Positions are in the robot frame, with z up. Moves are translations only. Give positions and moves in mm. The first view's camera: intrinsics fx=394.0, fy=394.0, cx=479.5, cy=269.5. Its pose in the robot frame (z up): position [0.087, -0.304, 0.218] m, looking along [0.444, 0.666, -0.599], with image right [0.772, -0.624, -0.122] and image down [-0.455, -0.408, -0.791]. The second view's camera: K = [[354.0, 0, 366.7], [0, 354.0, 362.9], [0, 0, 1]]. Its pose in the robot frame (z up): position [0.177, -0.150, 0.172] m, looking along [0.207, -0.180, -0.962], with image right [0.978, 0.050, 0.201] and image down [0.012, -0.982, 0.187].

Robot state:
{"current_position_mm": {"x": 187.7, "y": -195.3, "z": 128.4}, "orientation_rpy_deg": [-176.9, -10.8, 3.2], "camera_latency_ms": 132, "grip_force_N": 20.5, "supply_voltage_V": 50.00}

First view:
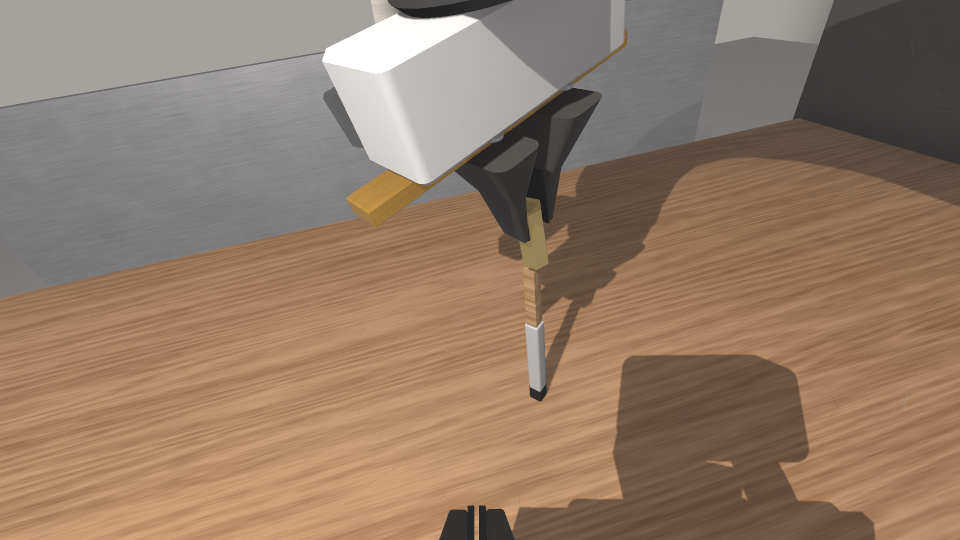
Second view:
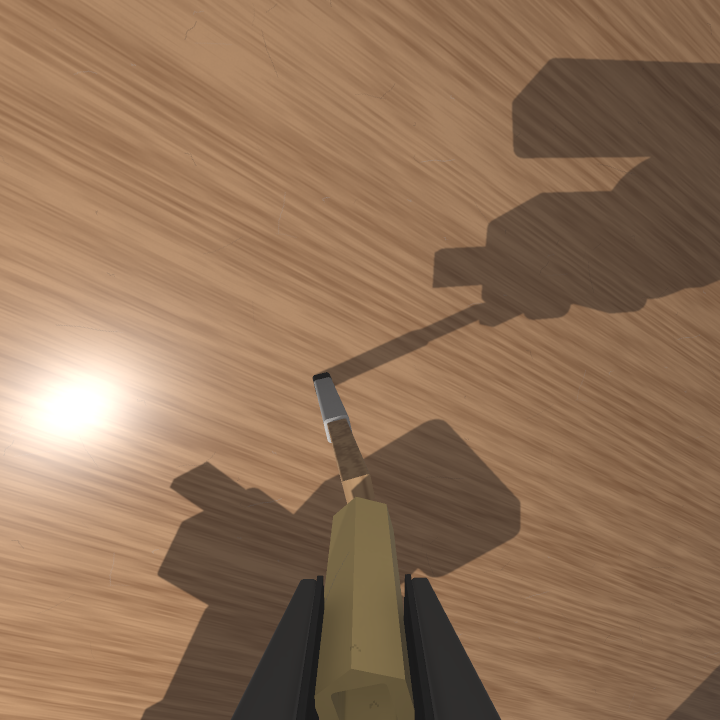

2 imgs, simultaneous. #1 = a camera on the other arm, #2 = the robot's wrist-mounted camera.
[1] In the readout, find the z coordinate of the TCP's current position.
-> 128.4
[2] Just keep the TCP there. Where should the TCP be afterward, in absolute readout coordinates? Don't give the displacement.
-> {"x": 187.7, "y": -195.3, "z": 128.4}
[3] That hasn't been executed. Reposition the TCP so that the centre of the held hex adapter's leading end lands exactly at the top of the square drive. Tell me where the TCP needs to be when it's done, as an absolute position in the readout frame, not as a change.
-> {"x": 187.7, "y": -191.8, "z": 122.0}
